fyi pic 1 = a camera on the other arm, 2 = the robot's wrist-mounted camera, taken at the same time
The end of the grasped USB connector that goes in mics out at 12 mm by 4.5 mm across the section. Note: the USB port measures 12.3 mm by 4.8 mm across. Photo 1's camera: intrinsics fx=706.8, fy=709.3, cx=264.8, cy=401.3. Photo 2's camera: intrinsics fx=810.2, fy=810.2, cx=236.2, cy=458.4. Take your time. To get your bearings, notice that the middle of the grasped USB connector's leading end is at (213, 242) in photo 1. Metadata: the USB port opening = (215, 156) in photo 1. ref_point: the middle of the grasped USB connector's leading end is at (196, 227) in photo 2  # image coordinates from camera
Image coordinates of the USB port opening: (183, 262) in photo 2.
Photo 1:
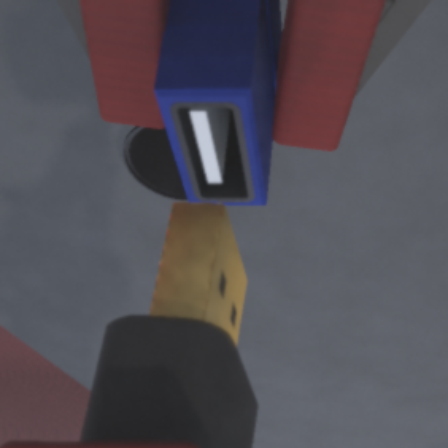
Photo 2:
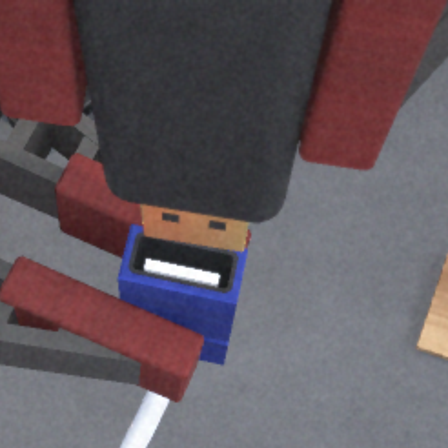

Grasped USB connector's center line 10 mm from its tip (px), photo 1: (194, 344)
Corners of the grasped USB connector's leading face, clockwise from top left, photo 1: (172, 199), (225, 201), (248, 279), (202, 277)
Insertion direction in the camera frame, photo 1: [0.08, -0.94, 0.34]
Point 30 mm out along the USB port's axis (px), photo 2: (192, 107)
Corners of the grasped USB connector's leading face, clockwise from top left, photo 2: (149, 202), (249, 218), (243, 253), (143, 236)
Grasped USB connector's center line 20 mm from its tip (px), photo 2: (199, 126)
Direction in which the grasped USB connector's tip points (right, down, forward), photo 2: [-0.06, 0.20, 0.98]
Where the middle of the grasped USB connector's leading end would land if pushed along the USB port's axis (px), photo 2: (193, 261)
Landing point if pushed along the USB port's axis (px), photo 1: (222, 165)
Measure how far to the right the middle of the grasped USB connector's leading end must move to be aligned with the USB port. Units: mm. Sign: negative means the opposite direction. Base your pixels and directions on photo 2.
-1.3
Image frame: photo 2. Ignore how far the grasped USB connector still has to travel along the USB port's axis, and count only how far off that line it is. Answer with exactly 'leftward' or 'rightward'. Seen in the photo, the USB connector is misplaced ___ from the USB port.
rightward
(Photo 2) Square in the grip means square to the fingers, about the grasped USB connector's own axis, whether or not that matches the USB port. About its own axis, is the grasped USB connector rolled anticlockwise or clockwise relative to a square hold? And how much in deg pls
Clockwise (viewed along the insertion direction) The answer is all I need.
Clockwise, 3°
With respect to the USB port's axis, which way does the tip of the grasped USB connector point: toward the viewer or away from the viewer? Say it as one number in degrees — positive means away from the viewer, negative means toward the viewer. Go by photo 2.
3
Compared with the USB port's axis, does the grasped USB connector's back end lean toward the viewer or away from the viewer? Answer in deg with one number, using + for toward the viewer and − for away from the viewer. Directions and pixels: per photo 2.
3
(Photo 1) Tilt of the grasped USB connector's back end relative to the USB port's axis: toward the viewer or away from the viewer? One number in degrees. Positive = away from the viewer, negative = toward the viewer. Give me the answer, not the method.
0
